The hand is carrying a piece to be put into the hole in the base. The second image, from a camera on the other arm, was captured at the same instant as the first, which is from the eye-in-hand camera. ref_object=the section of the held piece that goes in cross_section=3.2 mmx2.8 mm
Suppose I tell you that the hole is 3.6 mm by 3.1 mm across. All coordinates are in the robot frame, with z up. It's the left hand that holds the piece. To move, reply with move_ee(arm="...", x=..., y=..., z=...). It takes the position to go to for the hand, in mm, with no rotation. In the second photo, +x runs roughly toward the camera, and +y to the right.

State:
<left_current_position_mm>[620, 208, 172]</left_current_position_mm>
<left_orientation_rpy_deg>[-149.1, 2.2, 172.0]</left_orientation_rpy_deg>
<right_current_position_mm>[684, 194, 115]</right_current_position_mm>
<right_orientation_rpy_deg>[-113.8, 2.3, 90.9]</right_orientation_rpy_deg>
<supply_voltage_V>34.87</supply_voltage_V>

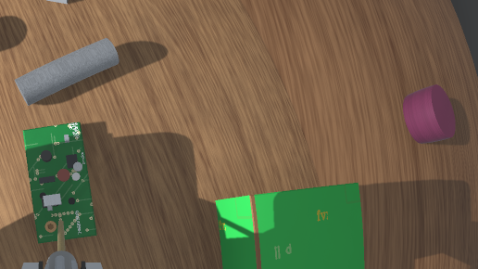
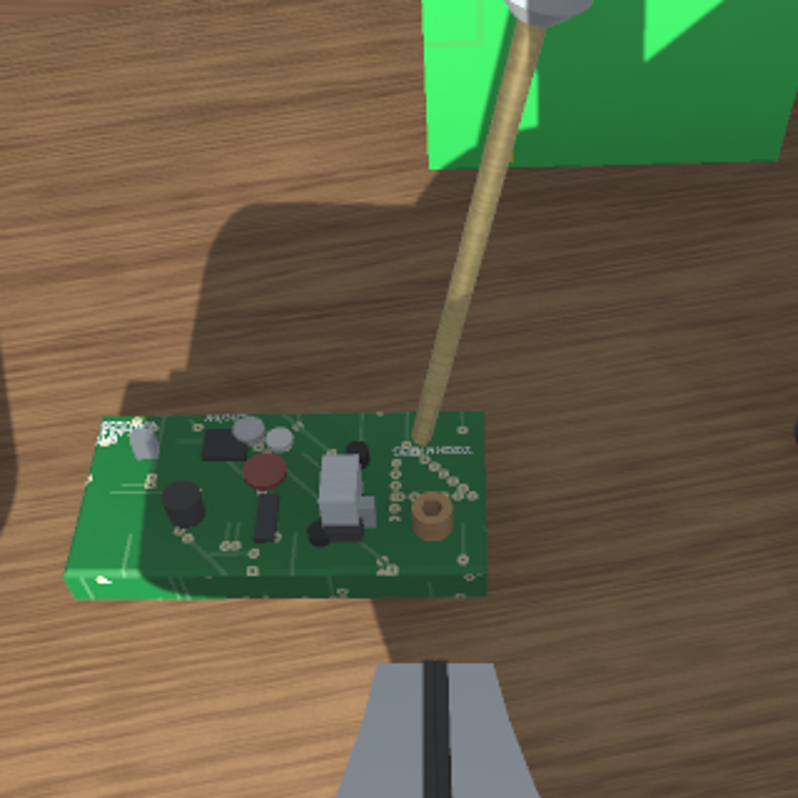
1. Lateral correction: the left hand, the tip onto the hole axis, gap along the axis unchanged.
move_ee(arm="left", x=626, y=209, z=172)
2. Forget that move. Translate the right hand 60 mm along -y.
move_ee(arm="right", x=684, y=134, z=115)
